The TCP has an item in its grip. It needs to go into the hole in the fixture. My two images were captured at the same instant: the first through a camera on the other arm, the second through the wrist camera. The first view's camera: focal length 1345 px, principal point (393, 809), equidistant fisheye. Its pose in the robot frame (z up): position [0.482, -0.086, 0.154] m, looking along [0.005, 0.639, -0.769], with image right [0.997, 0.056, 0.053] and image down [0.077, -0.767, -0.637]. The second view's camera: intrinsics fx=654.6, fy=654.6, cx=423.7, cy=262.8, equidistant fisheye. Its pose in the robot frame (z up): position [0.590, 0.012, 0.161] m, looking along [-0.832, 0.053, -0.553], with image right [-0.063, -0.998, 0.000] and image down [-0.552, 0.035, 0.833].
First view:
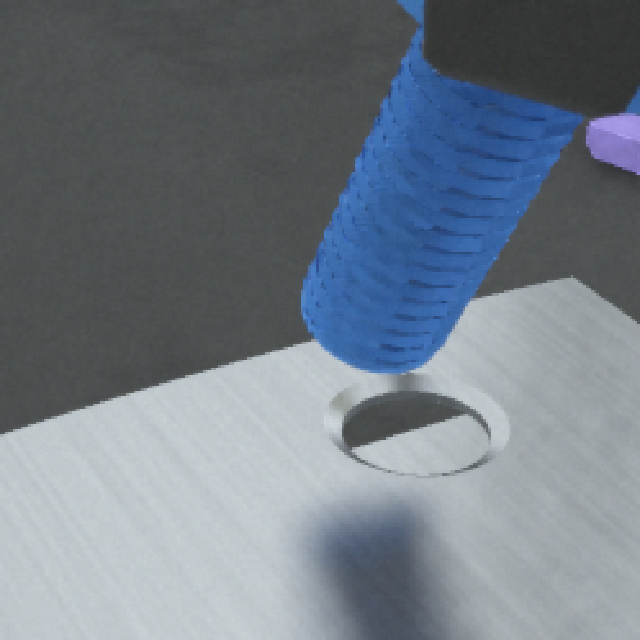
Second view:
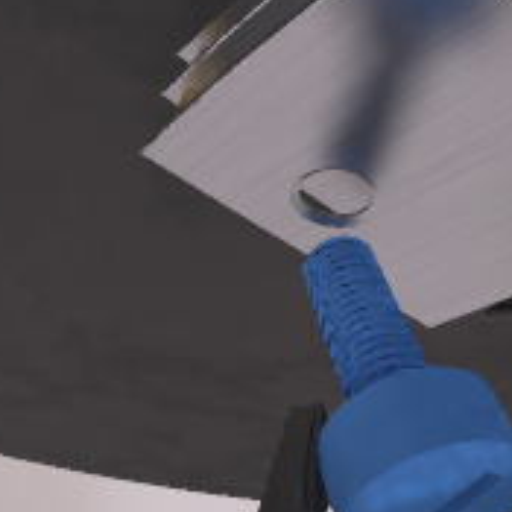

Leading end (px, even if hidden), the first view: (372, 315)
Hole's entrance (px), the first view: (417, 421)
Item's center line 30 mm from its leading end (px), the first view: (475, 118)
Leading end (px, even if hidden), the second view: (338, 265)
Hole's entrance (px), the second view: (335, 199)
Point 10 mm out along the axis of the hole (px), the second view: (331, 236)
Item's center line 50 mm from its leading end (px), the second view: (414, 448)
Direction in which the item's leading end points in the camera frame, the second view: [-0.33, -0.58, 0.75]
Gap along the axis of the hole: 1.3 cm
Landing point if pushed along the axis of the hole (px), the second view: (343, 214)
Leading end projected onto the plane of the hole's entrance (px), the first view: (366, 422)
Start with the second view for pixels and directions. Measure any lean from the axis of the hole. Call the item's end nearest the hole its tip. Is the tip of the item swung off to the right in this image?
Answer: No.
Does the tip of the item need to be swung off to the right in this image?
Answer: Yes.
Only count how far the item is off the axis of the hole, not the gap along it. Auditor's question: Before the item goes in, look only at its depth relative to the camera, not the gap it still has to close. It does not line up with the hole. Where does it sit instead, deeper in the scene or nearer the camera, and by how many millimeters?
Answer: Deeper in the scene, 5 mm
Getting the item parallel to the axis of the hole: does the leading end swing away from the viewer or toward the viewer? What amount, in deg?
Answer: Toward, 21 degrees
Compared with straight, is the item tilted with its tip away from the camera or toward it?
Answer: It's tilted with its tip away from the camera.
